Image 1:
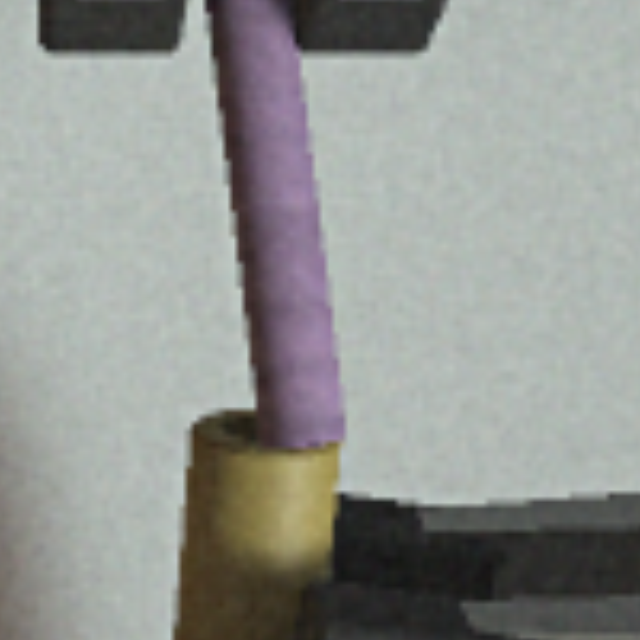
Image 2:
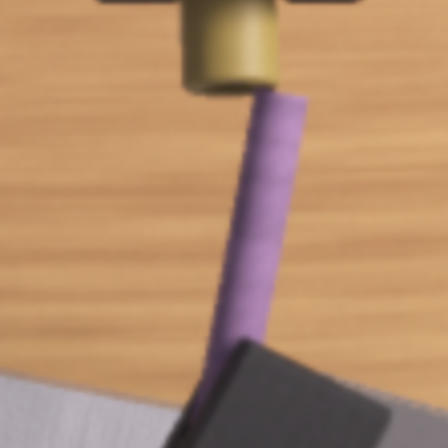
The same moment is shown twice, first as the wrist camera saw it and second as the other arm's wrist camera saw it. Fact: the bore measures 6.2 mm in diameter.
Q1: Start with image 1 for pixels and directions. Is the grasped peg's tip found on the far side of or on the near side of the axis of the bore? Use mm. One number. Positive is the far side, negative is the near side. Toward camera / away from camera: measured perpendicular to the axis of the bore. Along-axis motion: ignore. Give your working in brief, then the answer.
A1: Image 1: tip at (303, 440), bore at (266, 429)
Image 2: tip at (281, 93), bore at (230, 89)
Let g be the gap along the axis, d the offset away from image 1's camera, and s the offset to the right in image 1
s ≈ 2.5 mm
In image 1 it looks -0.6 mm out along the axis: 0.96 g + 0.29 d = -0.6
In image 2 it looks 5.2 mm across the axis (right is positive): -0.98 d + 0.22 s = 5.2
Solving: g = 0.8 mm, d = -4.7 mm
So: -4.7

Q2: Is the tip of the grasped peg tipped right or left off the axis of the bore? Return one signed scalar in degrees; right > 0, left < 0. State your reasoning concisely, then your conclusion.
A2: Tip at (303, 440)
20 mm back along its center line: (266, 138)
If it were straight, that would be at (328, 140)
The difference has a component of 62.2 px left
At about 15.54 px/mm, that's 62.2 / 15.54 = 4.0 mm
Its tail end leans asin(4.0 / 20) = 12° that way, so its tip points right
So: 12

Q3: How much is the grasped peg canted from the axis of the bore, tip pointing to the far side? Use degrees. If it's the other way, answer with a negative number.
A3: -9
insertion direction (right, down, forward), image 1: [-0.06, 1.00, 0.04]
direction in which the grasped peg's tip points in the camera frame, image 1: [0.12, 0.98, -0.14]
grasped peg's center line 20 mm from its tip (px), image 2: (246, 283)
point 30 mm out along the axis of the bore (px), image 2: (235, 377)
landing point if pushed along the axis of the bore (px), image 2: (281, 85)
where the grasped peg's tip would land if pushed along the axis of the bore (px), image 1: (302, 453)

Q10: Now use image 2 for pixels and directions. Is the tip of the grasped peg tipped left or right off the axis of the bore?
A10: right

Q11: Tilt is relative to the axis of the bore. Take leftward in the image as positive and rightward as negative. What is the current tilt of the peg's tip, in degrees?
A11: -11°
